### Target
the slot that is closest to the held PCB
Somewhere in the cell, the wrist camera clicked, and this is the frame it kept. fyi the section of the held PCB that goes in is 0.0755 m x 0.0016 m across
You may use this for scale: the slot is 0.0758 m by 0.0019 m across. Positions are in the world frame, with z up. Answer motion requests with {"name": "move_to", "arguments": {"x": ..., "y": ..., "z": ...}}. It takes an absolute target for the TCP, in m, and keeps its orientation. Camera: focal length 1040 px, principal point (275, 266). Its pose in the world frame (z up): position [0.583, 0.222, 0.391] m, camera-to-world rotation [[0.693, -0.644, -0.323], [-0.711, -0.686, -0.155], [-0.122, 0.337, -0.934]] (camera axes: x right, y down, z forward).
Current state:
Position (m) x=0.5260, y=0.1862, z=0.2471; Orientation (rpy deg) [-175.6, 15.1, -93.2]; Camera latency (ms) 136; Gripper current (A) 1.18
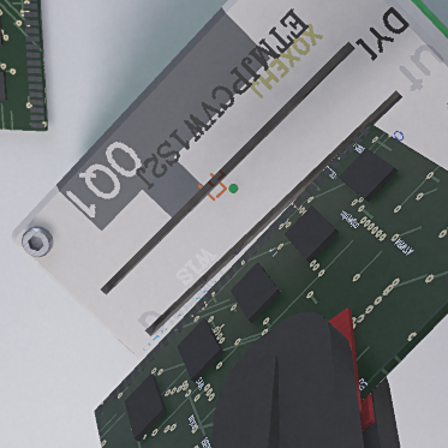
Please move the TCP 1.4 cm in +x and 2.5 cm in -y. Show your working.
Now at x=0.5260, y=0.1862, z=0.2471
Move by x=0.0140, y=-0.0250, z=0.0000
x: 0.5260 + 0.0140 = 0.5400
y: 0.1862 - 0.0250 = 0.1612
z: 0.2471 + 0.0000 = 0.2471
So: {"name": "move_to", "arguments": {"x": 0.5400, "y": 0.1612, "z": 0.2471}}
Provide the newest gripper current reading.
1.18 A
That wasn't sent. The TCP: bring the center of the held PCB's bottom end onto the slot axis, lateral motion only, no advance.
{"name": "move_to", "arguments": {"x": 0.5304, "y": 0.1857, "z": 0.2471}}
